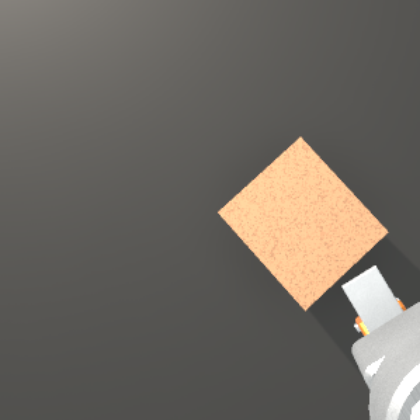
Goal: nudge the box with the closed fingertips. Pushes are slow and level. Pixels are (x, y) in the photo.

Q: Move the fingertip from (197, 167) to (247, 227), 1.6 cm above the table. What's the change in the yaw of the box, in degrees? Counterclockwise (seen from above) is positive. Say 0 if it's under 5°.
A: 35
